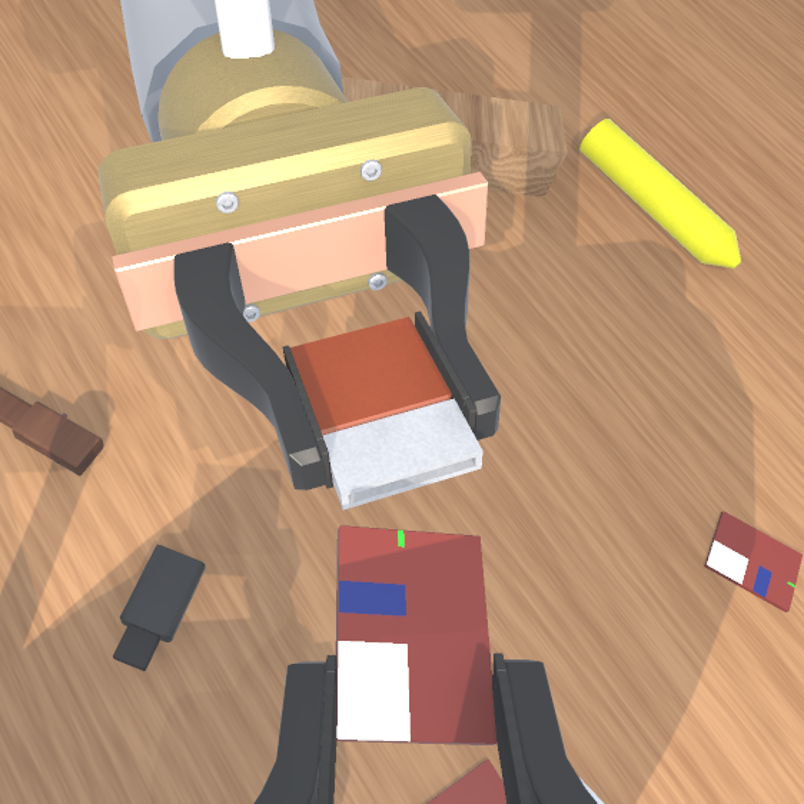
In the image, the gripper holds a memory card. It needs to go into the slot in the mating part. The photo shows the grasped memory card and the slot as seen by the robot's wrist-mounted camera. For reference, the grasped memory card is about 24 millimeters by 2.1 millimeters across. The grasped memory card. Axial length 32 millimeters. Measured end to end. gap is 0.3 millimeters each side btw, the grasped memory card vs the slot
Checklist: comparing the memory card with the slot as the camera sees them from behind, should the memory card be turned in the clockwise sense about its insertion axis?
No
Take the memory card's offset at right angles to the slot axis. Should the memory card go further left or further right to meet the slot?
right
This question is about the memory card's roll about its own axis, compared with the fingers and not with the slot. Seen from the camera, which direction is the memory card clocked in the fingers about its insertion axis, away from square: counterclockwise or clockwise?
clockwise
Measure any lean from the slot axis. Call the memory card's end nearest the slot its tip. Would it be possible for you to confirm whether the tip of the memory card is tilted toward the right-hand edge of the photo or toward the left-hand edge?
It is tilted toward the right-hand edge.
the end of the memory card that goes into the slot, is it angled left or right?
right
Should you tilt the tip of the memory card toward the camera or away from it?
away
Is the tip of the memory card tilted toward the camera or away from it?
toward
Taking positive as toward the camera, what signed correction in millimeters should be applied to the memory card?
-5.8 mm
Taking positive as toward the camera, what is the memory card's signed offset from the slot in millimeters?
+5.8 mm
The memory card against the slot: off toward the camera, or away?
toward the camera
